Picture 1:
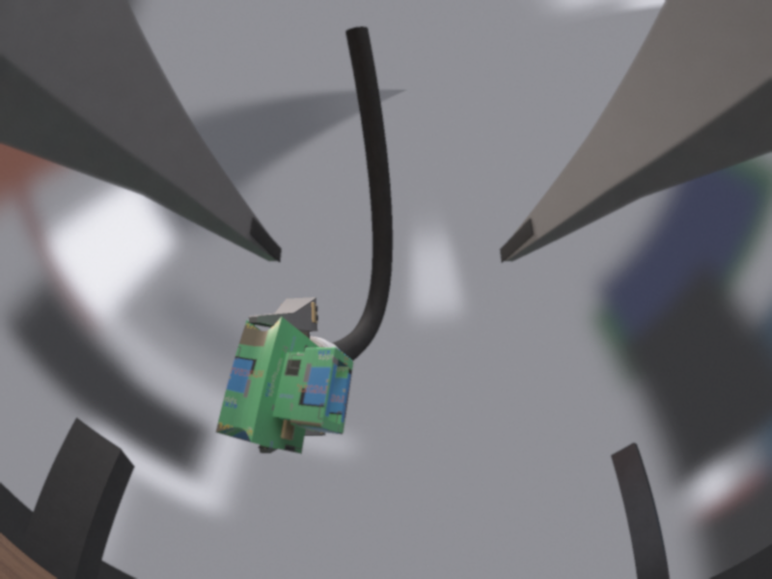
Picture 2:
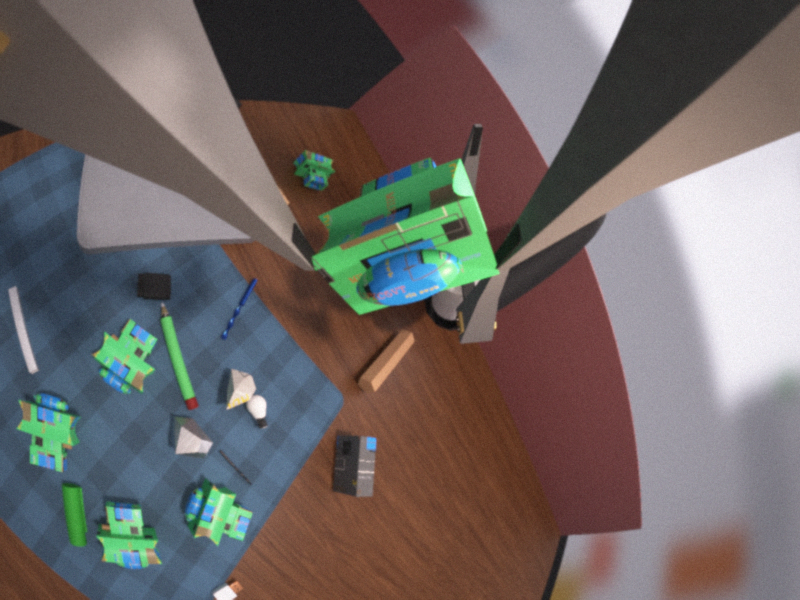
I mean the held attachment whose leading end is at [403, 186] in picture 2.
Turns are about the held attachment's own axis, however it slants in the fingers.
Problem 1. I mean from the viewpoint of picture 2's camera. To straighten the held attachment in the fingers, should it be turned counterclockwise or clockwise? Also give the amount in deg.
Clockwise, 25°
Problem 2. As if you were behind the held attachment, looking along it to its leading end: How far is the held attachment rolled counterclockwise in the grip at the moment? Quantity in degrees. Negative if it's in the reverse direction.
25
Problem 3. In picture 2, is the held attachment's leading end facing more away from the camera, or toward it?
Away
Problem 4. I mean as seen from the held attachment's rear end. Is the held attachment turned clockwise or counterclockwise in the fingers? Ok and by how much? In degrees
Counterclockwise, 25°
